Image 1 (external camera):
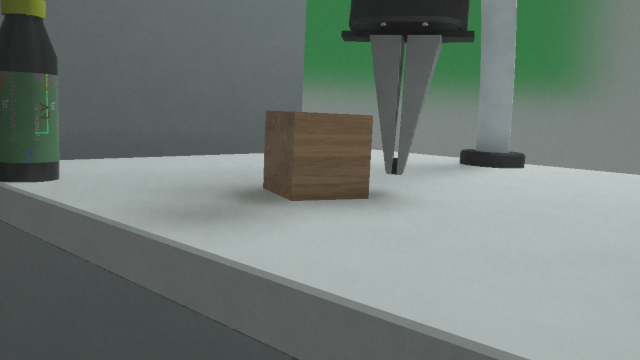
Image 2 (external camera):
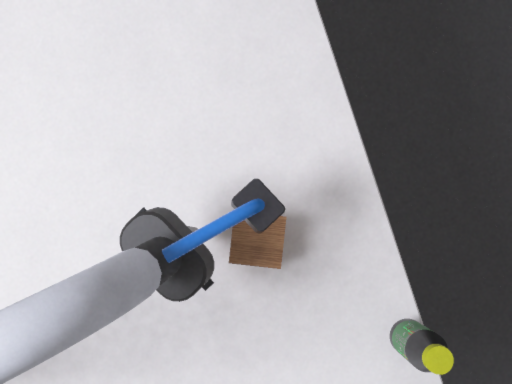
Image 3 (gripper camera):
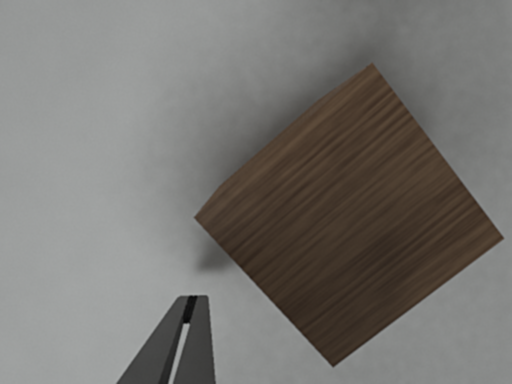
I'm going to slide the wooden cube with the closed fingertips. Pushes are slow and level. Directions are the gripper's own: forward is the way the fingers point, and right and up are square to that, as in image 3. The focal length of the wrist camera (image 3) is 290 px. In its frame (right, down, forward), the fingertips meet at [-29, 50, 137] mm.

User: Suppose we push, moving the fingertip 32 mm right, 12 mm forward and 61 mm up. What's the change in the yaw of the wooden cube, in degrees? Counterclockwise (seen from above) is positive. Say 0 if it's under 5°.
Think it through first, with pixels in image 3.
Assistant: The push goes from [193, 298] to [261, 166].
In image 3, it goes mostly up.
The center of mass is at [324, 205]. Projected to the push's height, it's at [314, 197].
The push's line passes left of the center of mass.
Pushing up, left of the center of mass, turns it clockwise.
Answer: -25
